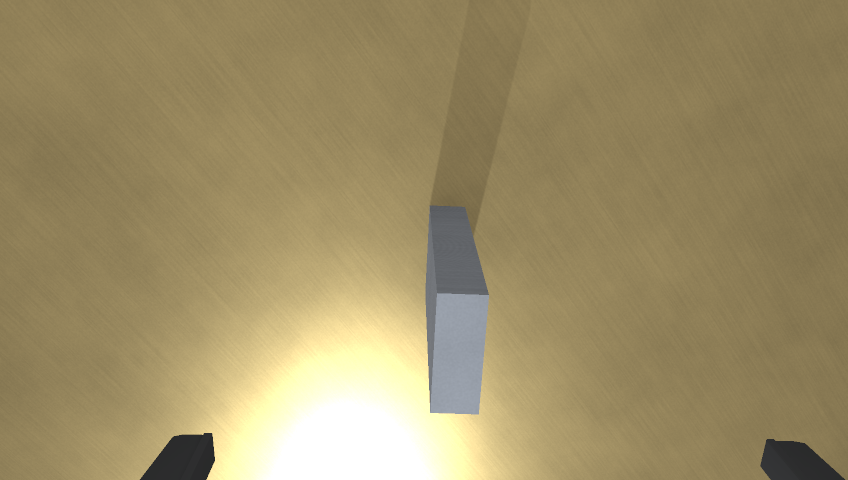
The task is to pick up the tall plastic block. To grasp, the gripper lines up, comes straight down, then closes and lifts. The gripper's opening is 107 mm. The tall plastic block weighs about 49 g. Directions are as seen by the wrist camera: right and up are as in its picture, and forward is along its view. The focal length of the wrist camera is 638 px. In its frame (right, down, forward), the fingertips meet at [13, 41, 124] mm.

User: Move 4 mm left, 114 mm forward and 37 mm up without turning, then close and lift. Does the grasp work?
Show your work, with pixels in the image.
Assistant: Open fingertips: [305, 246] and [591, 251]
Their height above the table: 35 mm
Way in: clear.
The fingers overlap it by 56 mm from their tips.
Width at the pads: 14 mm
Once gripped, the pads press on it head-on.
Weight: about 49 g
Center of mass: [450, 293], 14 mm horizontally from the middle of where it's gripped
The pads can hold that.
Answer: Yes.

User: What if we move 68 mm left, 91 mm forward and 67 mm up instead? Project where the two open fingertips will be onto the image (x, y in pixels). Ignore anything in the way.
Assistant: [101, 160] and [420, 166]

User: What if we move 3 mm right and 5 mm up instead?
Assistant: [228, 422] and [775, 428]
